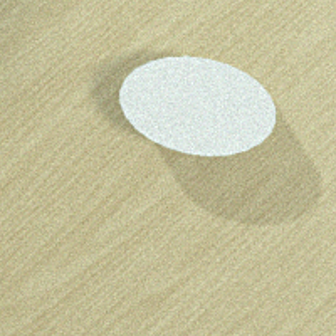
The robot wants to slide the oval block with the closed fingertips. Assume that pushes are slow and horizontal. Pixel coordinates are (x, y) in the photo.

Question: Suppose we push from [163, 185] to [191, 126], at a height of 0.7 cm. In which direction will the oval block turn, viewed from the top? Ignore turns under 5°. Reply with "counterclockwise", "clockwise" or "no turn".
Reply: no turn
